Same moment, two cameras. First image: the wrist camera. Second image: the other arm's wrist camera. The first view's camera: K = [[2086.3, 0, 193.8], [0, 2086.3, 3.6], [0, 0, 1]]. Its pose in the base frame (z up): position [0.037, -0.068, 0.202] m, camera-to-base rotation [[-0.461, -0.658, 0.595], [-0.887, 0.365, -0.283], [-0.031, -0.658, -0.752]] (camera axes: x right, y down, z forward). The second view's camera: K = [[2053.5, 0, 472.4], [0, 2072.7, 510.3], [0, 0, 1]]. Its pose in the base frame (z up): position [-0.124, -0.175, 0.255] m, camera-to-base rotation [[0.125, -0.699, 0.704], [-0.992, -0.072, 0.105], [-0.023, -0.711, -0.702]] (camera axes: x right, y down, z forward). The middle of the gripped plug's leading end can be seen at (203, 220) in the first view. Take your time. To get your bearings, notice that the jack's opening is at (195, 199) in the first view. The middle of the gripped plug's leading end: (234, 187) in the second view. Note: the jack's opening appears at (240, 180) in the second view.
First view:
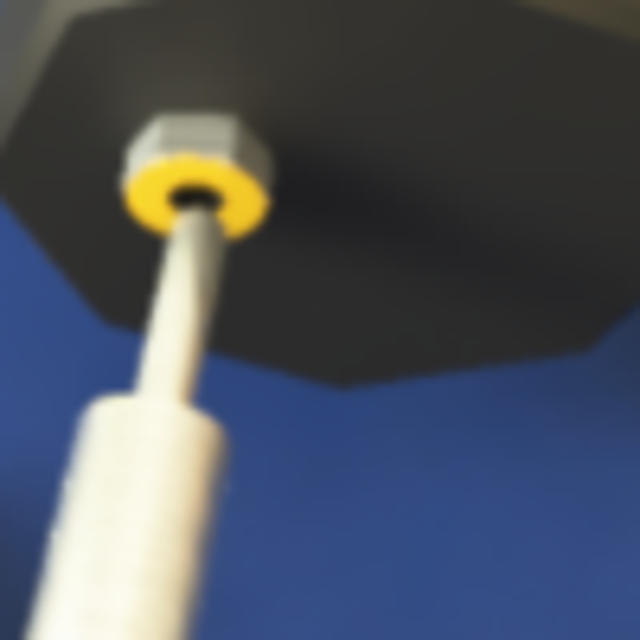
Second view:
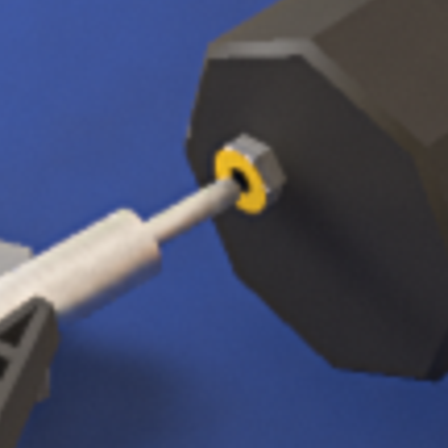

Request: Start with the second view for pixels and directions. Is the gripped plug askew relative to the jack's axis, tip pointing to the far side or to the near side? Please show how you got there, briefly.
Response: If it were straight, the gripped plug would be seen about 57° from end-on
It's seen about 61° from end-on
Its tail end leans 61 - 57 = 4° to the far side, so its tip points to the near side
Answer: Near side
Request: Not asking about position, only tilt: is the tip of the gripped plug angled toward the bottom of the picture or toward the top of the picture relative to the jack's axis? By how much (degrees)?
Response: Down, 3°
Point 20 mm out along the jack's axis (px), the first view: (169, 441)
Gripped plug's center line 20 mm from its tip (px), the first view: (150, 464)
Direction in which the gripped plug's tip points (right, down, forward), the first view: [0.18, -0.75, 0.64]
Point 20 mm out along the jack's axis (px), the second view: (141, 246)
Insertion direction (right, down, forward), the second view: [0.64, -0.55, 0.54]
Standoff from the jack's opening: 1.9 mm
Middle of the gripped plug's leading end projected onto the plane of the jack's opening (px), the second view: (243, 181)
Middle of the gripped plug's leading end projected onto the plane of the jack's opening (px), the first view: (205, 199)
